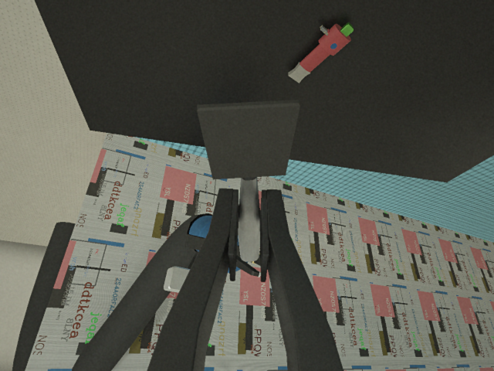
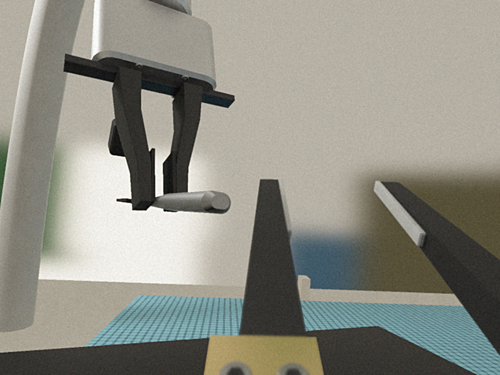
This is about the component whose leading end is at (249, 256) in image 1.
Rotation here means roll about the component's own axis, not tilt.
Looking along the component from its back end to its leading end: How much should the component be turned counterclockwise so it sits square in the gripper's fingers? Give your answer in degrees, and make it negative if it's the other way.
-5
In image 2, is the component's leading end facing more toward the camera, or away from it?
toward
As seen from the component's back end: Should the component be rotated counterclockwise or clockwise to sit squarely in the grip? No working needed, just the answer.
clockwise
